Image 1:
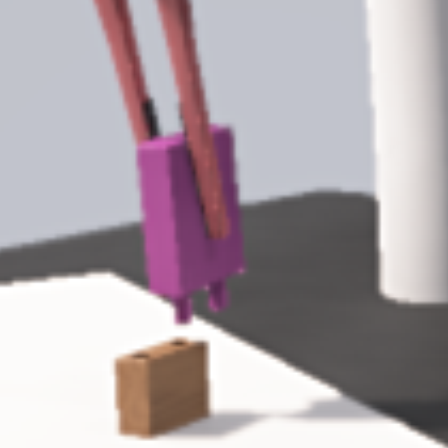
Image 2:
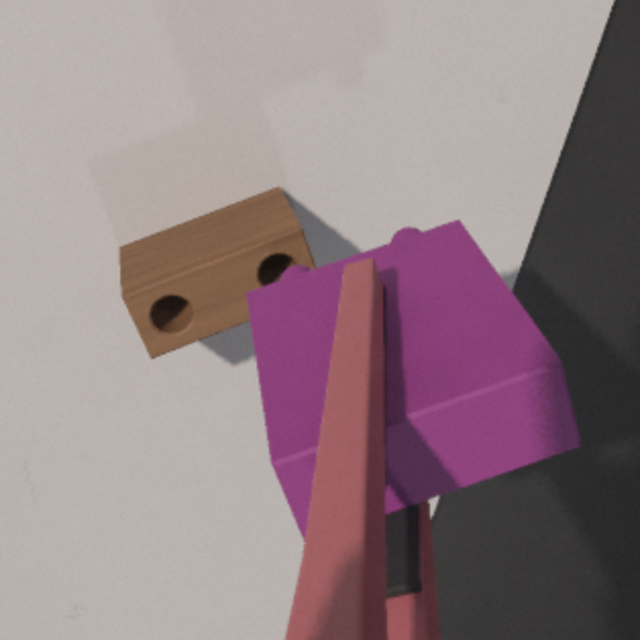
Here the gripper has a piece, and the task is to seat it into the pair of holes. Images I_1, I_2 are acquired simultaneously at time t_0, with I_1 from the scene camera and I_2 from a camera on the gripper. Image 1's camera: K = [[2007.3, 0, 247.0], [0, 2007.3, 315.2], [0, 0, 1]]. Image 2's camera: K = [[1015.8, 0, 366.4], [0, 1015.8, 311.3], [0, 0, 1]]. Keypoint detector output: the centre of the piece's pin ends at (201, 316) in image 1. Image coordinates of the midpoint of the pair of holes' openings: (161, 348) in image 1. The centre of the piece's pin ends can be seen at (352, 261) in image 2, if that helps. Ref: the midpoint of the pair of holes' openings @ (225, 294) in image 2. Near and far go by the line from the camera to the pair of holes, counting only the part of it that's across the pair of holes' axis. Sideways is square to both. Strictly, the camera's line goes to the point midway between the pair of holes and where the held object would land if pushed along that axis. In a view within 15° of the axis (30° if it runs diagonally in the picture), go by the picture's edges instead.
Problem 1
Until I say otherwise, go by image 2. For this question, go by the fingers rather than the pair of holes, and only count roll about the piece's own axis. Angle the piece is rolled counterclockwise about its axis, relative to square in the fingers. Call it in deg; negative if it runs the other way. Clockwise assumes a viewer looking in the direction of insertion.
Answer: 0
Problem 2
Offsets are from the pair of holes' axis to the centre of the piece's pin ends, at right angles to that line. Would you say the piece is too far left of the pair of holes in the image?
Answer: No
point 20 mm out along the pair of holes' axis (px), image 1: (157, 282)
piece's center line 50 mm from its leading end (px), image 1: (186, 154)
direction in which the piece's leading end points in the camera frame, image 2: [-0.17, -0.42, 0.89]
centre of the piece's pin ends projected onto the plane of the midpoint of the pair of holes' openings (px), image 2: (345, 249)
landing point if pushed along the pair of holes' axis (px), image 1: (202, 334)
